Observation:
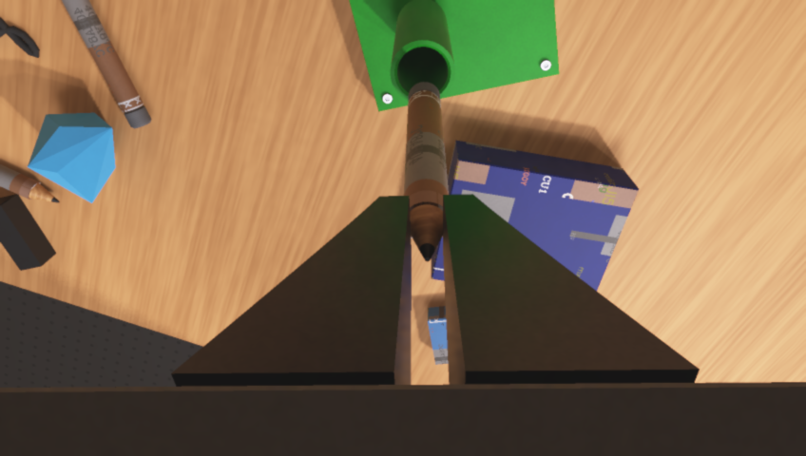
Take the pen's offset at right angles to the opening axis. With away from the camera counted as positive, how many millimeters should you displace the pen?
-6.7 mm

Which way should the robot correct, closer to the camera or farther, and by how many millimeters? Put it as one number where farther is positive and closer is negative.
-6.7 mm

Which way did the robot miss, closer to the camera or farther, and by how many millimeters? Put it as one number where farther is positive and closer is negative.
+6.7 mm
